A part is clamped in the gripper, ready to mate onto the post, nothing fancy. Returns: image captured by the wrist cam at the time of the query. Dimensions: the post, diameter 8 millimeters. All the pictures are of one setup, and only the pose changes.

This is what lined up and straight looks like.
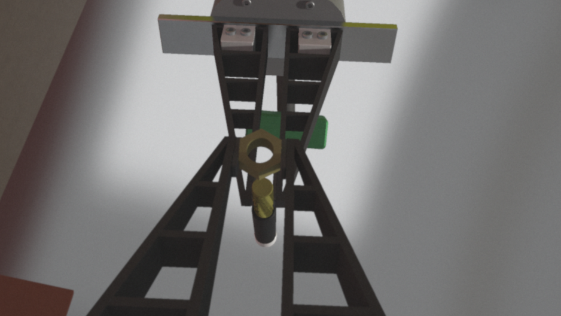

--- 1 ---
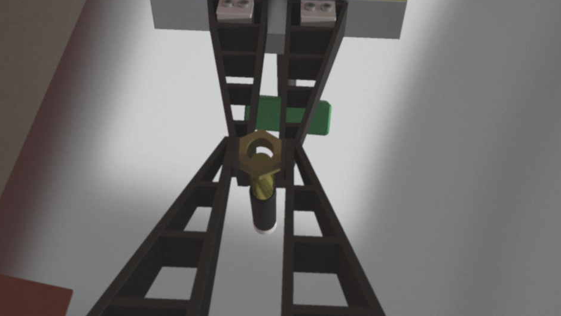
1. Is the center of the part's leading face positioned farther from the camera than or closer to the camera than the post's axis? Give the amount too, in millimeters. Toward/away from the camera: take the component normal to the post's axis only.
closer, 0.1 mm

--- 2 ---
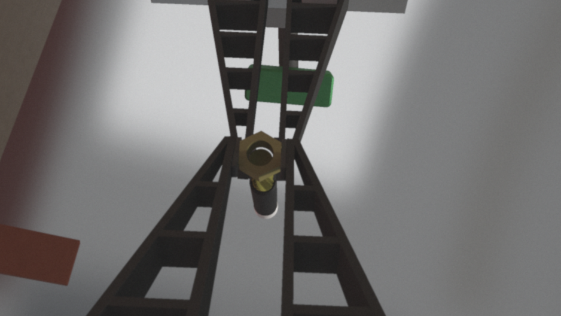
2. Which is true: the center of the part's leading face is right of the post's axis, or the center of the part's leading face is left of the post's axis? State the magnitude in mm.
0.0 mm
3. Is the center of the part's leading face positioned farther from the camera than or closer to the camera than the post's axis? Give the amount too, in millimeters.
0.0 mm

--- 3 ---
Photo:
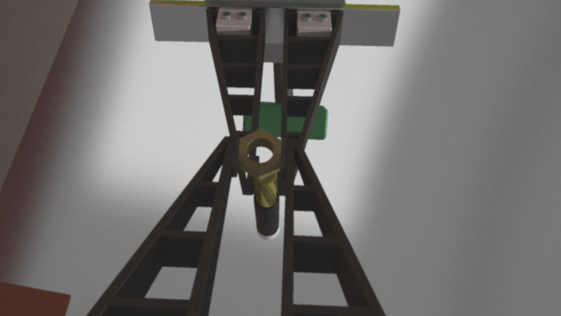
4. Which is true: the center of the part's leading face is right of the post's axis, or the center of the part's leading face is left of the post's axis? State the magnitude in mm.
left, 1.3 mm
